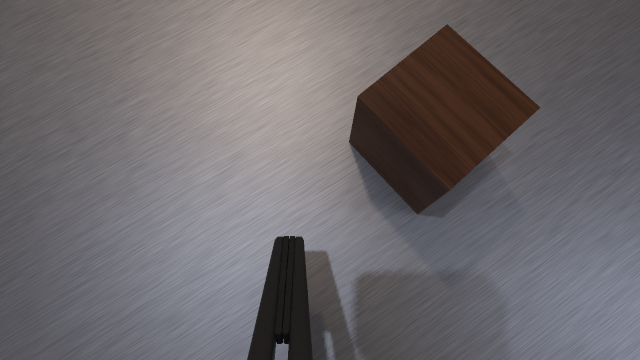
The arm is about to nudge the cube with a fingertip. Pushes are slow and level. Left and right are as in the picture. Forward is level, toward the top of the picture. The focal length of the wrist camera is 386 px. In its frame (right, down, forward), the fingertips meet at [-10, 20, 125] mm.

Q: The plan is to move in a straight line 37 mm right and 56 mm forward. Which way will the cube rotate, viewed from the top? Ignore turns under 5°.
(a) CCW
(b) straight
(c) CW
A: c

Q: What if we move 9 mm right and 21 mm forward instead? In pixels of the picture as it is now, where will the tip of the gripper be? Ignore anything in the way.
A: [318, 178]

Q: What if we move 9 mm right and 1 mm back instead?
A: [318, 243]

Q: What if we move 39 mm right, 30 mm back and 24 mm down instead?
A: [401, 330]
